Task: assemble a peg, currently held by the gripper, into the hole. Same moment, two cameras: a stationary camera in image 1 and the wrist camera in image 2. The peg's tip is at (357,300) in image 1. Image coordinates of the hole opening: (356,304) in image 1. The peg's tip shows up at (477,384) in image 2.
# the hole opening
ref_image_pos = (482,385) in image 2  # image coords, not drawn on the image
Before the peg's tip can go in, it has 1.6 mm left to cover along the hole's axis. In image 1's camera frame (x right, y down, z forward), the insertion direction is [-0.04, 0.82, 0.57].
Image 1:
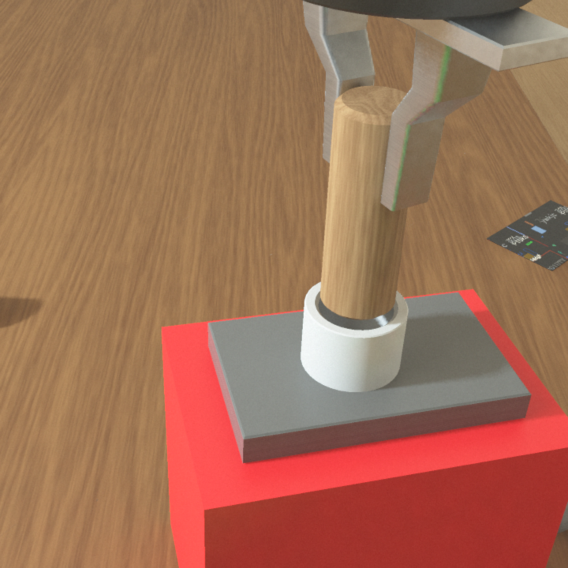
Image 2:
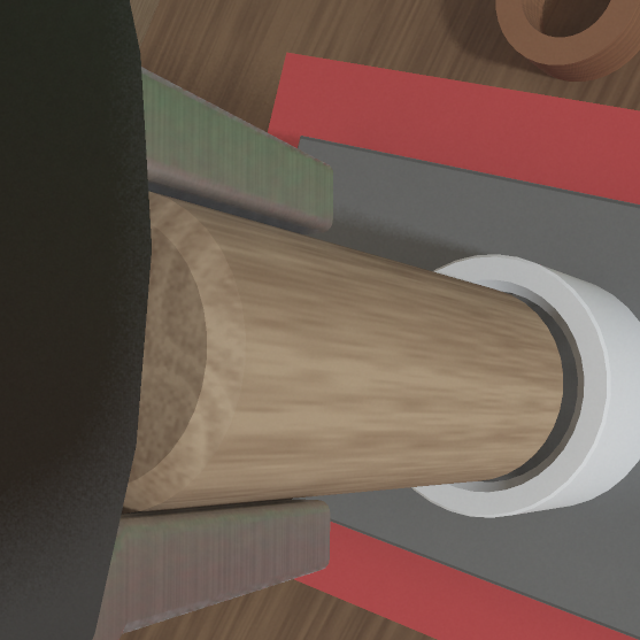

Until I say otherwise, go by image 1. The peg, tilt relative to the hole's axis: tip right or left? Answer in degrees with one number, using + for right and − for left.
0.4
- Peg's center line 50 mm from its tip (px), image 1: (370,170)
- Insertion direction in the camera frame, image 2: [0.46, 0.01, 0.89]
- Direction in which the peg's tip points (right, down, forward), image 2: [0.46, 0.01, 0.89]
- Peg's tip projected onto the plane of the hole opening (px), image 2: (482,385)
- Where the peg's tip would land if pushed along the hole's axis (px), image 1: (356,304)
